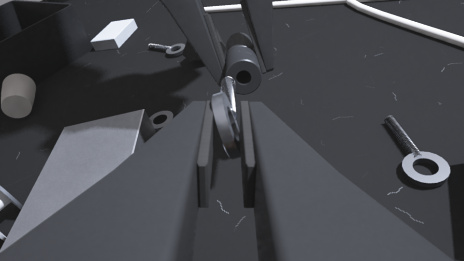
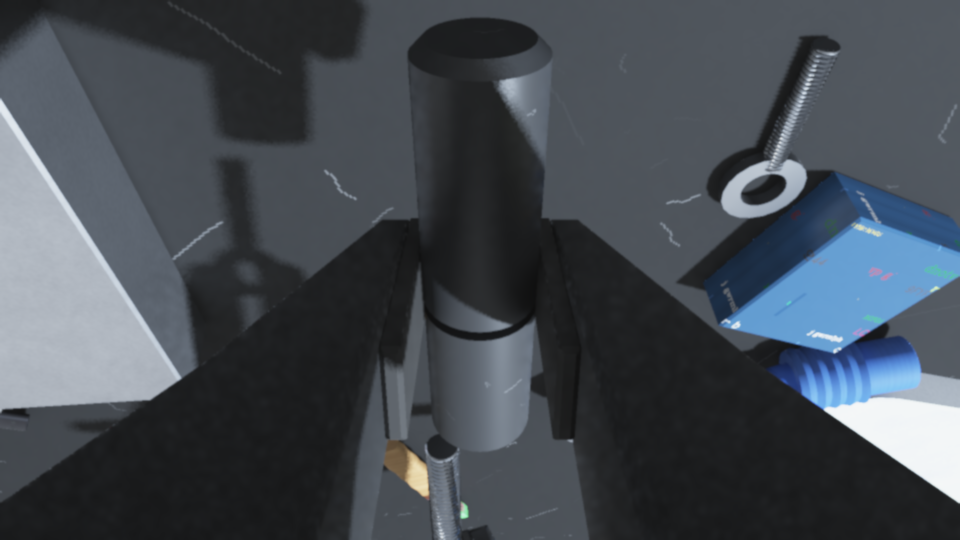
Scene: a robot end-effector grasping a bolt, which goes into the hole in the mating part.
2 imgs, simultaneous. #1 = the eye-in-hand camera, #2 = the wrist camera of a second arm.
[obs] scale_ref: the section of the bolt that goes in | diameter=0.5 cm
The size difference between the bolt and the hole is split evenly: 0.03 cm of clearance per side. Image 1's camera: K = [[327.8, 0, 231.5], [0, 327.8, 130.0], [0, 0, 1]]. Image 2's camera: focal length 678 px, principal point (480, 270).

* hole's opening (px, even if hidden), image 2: (479, 413)
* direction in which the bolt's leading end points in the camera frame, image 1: [-0.01, -0.45, 0.89]
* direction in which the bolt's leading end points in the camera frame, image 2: [0.00, -0.78, -0.62]
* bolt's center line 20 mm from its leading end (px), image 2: (446, 523)
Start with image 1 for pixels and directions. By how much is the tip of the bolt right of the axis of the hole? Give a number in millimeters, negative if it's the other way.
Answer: -5.7
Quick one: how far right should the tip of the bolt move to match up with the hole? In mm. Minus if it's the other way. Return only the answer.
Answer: 5.7
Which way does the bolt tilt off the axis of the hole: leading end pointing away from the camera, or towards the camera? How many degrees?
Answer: 0.0°
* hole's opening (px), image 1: (243, 77)
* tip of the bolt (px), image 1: (228, 82)
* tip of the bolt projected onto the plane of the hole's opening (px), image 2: (440, 423)
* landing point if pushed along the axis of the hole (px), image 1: (228, 78)
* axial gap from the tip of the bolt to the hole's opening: 5.2 mm
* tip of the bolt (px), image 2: (442, 446)
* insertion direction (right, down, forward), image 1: [-0.01, -0.45, 0.89]
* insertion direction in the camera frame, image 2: [0.00, -0.78, -0.62]
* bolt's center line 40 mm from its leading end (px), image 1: (227, 136)
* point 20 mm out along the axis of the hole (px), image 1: (246, 97)
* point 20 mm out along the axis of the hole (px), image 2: (479, 495)
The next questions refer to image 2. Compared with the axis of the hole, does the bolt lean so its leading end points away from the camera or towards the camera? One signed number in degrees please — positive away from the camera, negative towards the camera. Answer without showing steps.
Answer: 0.0
